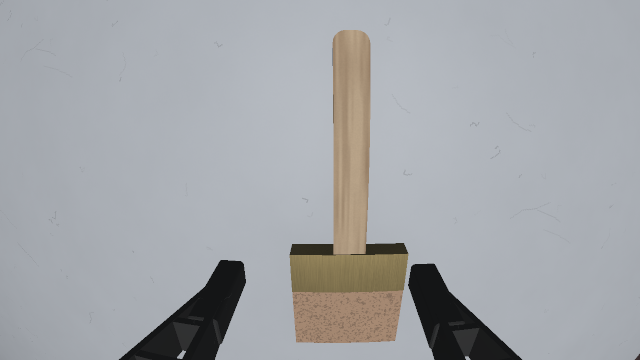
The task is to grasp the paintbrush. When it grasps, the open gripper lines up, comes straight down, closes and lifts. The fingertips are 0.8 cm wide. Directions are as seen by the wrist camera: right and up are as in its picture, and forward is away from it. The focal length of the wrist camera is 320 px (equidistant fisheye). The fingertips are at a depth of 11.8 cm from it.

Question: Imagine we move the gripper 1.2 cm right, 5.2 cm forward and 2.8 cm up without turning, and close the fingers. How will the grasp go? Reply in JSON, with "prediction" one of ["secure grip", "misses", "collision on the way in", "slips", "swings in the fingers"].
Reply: {"prediction": "secure grip"}
